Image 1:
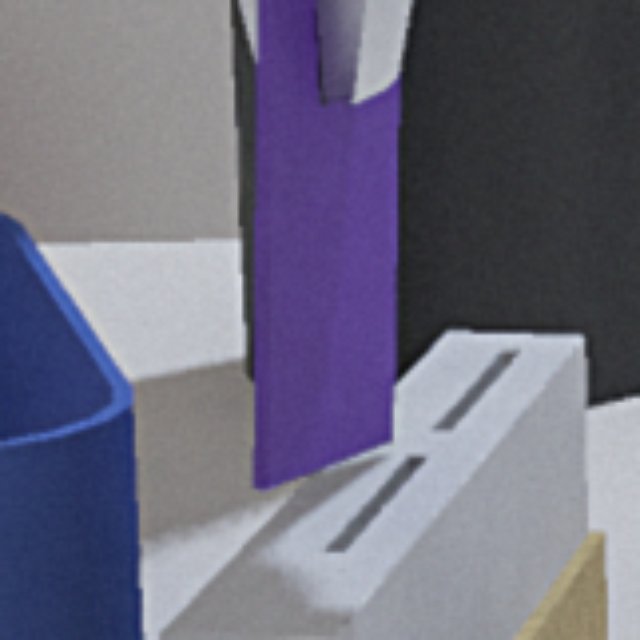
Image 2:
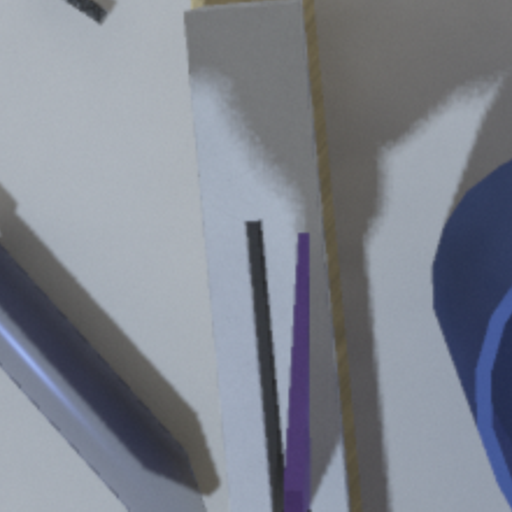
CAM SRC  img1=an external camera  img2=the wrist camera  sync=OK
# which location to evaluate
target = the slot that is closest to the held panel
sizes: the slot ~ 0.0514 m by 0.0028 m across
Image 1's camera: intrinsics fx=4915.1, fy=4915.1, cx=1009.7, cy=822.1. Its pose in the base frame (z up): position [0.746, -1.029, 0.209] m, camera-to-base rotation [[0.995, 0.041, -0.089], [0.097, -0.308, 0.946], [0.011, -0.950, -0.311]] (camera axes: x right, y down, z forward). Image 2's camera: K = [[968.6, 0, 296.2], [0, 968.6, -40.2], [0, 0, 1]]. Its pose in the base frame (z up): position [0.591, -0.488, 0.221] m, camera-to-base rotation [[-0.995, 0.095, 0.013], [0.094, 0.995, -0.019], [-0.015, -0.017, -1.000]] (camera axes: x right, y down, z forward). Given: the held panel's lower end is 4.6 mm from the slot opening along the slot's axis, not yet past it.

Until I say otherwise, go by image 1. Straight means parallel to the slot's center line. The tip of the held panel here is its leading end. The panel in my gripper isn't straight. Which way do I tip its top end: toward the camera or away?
Toward the camera.

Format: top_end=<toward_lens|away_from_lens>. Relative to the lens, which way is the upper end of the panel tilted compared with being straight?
top_end=away_from_lens

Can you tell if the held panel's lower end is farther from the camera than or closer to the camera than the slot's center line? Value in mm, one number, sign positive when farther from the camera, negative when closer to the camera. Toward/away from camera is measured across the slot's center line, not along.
+1.7

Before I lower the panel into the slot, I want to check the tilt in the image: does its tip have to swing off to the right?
Yes

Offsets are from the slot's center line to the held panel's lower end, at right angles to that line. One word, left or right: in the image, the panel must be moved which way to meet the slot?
right

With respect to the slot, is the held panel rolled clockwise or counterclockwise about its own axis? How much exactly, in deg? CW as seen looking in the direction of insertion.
clockwise, 5 degrees

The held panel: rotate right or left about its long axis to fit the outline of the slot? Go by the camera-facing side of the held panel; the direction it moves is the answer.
right
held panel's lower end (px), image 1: [326, 465]
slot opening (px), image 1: [376, 501]
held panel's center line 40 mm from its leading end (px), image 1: [329, 155]
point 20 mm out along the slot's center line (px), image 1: [372, 350]
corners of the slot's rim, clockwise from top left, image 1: [408, 454], [428, 454], [342, 552], [320, 551]
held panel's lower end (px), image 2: [304, 375]
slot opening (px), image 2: [267, 367]
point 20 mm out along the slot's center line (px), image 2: [261, 418]
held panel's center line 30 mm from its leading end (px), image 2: [300, 486]
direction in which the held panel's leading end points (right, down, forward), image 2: [0.02, -0.10, 1.00]
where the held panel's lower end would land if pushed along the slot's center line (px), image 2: [304, 365]
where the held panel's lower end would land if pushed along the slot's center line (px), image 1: [327, 499]
